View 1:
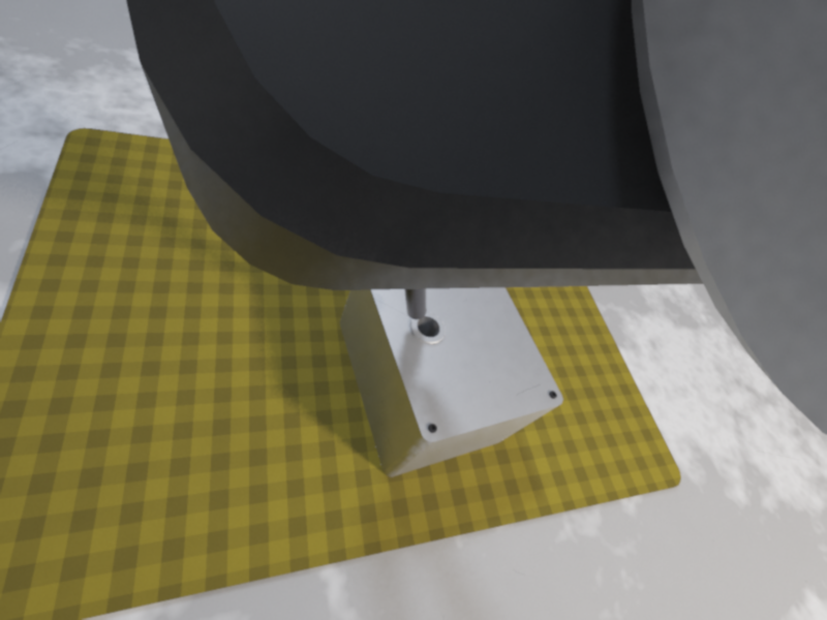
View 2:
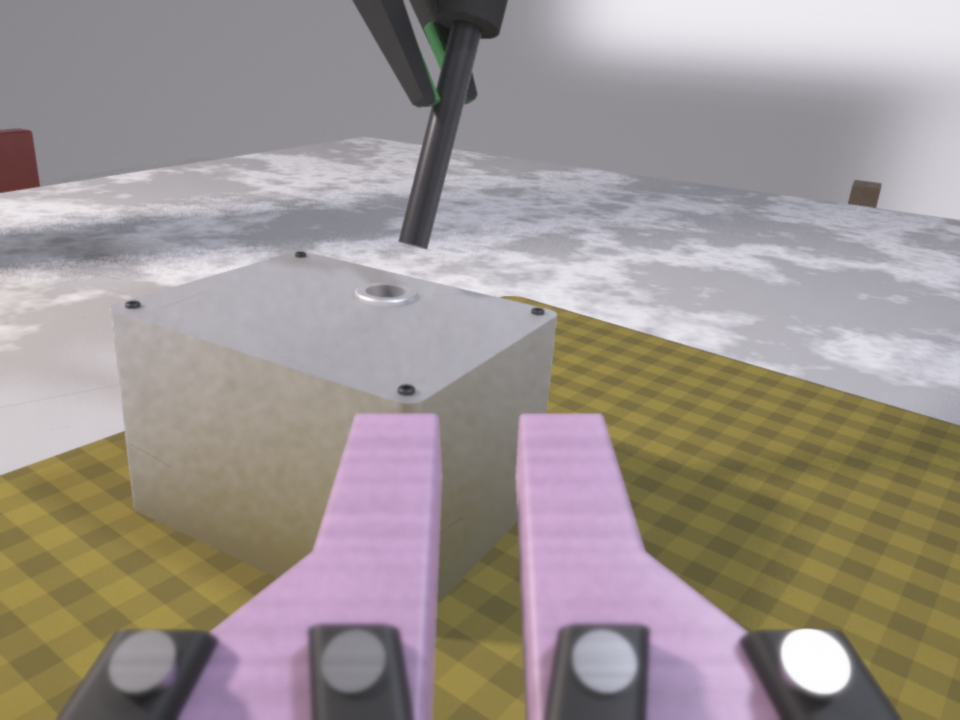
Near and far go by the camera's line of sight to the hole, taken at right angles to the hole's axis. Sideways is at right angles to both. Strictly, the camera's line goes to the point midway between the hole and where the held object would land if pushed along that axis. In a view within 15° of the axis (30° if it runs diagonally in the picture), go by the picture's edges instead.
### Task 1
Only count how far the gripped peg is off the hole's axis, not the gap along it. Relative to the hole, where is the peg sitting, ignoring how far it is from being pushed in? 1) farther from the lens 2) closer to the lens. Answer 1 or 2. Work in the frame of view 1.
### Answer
2
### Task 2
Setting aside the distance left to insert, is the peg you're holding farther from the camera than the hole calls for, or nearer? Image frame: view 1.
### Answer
Nearer
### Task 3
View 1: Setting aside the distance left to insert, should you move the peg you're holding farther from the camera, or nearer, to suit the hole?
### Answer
Farther
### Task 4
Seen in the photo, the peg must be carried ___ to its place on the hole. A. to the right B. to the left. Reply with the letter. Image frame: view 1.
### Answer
A
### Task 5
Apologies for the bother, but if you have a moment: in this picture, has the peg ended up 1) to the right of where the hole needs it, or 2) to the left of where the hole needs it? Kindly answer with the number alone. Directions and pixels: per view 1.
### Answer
2
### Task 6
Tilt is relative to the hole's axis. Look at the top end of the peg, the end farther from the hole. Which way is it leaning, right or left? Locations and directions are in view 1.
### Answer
Left
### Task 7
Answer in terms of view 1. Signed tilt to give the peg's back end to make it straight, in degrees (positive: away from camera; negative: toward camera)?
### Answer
+15°
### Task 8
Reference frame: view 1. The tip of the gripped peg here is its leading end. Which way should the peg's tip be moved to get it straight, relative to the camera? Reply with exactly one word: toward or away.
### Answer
toward
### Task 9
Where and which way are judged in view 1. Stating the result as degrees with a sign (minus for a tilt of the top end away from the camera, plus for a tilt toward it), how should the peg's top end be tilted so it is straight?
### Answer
-15°
